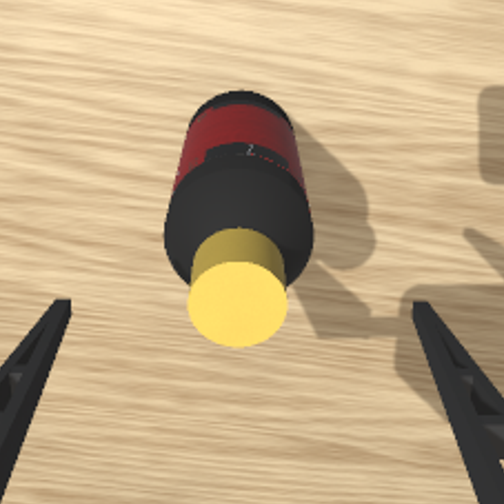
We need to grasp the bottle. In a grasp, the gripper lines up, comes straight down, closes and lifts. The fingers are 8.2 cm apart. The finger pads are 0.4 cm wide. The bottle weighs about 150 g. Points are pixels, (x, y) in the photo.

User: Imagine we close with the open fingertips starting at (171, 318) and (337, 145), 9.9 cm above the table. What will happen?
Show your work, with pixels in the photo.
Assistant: Way in: clear.
The fingers overlap it by 3.3 cm from their tips.
Width at the pads: 4.1 cm
Once gripped, the pads press on it about 30° from head-on.
Weight: about 150 g
Center of mass: (239, 193), 0.0 cm horizontally from the middle of where it's gripped
The pads can hold that.
Answer: It's held firmly, and lifts cleanly.
